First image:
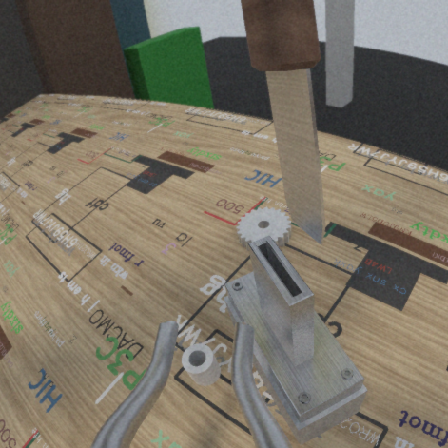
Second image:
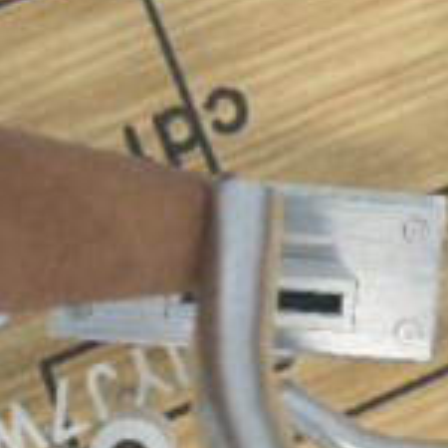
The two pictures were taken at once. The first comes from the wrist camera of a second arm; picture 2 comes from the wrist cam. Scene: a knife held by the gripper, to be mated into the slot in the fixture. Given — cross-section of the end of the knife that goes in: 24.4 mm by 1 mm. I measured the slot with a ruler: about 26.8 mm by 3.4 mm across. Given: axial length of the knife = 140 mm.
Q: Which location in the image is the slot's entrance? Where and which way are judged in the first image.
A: (278,266)
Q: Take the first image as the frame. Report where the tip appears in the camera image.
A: (306,232)
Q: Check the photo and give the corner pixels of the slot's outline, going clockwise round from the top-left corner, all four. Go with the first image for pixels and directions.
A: (257,245), (265,241), (302,291), (293,295)
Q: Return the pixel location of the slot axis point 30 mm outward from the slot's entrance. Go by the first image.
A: (270,197)
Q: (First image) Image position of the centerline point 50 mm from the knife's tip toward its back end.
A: (286,78)
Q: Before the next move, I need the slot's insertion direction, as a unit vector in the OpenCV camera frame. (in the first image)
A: [0.05, 0.64, 0.77]
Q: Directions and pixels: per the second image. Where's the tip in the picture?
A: (270,234)
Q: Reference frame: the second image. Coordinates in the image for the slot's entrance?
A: (262,299)
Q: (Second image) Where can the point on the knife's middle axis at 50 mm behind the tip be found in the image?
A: (186,229)
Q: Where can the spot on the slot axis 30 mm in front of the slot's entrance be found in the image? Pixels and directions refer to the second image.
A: (261,316)
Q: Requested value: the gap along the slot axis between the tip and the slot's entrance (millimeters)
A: 11 mm
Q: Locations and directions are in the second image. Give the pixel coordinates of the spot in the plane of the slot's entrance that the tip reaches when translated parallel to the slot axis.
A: (270,232)
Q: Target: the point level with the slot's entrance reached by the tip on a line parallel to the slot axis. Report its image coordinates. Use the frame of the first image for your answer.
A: (306,254)
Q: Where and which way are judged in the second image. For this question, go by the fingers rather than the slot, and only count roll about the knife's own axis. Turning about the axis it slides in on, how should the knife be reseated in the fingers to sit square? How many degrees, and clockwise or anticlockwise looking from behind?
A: 5.1 degrees anticlockwise
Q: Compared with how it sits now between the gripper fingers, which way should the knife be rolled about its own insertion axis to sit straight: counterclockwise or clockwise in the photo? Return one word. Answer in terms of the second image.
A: counterclockwise
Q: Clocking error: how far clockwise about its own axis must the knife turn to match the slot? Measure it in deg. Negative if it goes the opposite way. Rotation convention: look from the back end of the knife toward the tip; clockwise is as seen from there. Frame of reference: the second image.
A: -0.3
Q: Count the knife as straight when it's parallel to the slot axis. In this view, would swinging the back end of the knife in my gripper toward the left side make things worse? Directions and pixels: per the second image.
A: Yes
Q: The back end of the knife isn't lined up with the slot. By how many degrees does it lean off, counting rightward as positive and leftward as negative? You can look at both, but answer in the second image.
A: -12.3°
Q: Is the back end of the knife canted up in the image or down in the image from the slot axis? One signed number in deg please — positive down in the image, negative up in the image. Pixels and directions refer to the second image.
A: -2.8
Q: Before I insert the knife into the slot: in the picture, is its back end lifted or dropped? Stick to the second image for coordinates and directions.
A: Lifted
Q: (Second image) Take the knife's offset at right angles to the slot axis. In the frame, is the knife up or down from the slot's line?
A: It's up from the line in the frame.
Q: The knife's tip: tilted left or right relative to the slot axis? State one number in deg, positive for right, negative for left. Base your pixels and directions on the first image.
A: +3.9
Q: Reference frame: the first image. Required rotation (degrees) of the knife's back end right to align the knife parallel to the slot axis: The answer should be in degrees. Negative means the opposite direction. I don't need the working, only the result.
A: +3.9
